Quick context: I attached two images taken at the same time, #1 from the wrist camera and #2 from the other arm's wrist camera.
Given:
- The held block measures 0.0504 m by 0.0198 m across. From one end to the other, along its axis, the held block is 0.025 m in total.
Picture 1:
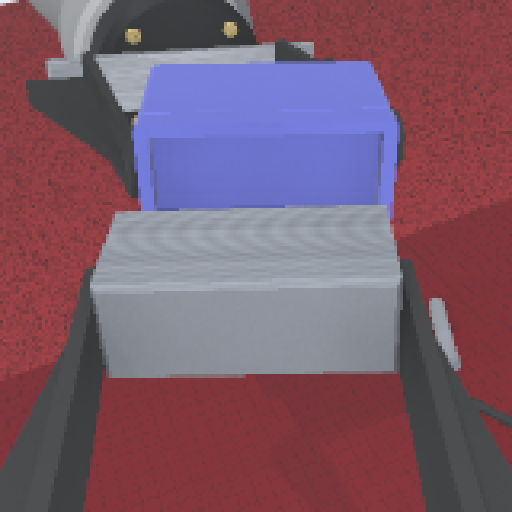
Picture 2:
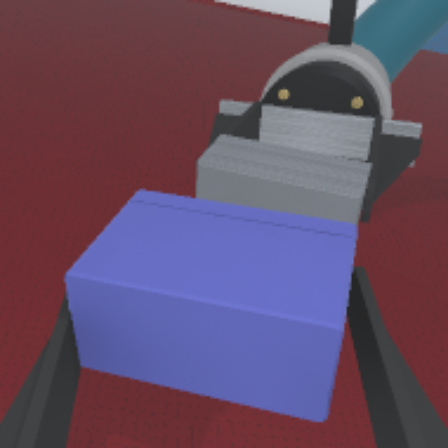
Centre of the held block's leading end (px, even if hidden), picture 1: (253, 250)
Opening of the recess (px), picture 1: (266, 177)
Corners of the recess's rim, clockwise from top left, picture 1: (148, 137), (383, 133), (377, 214), (155, 219)
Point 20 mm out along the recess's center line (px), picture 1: (269, 223)
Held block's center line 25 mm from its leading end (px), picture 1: (247, 332)
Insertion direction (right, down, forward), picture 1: [-0.03, -0.50, 0.87]
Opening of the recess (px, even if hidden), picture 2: (239, 250)
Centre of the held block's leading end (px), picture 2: (272, 207)
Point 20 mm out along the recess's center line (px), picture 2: (256, 214)
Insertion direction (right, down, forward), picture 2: [-0.27, 0.50, -0.83]
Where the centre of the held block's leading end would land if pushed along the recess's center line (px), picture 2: (252, 257)
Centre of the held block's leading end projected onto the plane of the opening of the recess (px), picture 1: (251, 183)
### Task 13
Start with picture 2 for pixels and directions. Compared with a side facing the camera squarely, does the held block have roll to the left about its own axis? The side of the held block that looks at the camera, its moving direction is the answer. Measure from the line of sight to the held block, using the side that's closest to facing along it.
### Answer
Yes
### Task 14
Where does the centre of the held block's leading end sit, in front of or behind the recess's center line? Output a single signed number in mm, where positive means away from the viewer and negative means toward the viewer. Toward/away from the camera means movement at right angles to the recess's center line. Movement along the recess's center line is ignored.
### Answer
0
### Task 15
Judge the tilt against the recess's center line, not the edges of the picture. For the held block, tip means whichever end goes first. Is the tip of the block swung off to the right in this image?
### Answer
No.
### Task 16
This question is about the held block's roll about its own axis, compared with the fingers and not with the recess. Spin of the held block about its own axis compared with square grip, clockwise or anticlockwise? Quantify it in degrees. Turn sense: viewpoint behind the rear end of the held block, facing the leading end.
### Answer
Anticlockwise, 2°
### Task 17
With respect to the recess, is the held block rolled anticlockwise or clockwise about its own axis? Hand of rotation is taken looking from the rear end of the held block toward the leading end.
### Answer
Anticlockwise
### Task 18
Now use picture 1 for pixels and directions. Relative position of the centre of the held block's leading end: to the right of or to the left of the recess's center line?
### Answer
Left
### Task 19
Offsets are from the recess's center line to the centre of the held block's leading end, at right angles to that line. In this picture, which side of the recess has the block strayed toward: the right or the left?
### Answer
It has strayed toward the left.
